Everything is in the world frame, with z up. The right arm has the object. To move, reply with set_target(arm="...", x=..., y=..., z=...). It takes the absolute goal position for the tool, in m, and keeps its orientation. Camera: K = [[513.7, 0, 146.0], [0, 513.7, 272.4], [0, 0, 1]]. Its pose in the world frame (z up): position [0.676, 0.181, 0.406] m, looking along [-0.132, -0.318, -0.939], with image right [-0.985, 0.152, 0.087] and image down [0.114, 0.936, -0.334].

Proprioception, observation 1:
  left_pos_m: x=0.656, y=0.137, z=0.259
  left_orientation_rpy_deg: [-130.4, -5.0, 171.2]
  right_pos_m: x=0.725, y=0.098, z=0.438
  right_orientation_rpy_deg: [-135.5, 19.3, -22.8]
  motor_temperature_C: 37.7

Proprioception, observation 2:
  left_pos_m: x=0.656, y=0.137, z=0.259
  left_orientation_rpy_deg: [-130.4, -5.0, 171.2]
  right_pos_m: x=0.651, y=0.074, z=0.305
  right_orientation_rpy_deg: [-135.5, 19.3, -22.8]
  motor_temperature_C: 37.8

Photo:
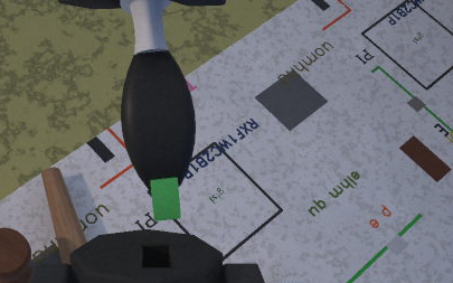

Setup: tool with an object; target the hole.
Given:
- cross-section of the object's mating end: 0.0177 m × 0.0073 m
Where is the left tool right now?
x=0.656, y=0.137, z=0.259

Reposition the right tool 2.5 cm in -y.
set_target(arm="right", x=0.651, y=0.049, z=0.305)

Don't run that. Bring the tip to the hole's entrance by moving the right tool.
set_target(arm="right", x=0.656, y=0.086, z=0.303)
